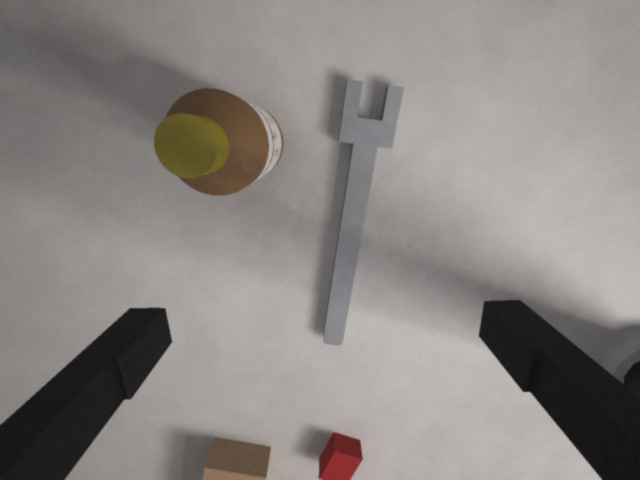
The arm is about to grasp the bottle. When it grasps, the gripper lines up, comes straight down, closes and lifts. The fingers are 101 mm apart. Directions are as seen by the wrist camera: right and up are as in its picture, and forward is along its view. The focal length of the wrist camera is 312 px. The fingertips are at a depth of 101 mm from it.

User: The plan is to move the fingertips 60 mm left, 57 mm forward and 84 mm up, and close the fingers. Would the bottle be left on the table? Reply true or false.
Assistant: false

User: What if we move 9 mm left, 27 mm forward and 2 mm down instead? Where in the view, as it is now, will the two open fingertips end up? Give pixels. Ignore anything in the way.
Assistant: (178, 311) and (424, 306)

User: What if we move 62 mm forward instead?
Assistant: (226, 292) and (419, 288)

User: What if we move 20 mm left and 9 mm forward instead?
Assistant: (124, 317) and (410, 312)

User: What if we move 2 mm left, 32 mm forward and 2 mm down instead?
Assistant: (200, 308) and (437, 303)

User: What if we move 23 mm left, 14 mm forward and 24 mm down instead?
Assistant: (127, 378) and (399, 373)

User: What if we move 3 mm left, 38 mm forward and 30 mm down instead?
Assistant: (204, 367) and (429, 363)

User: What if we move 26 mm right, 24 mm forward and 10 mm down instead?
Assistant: (261, 333) and (513, 328)
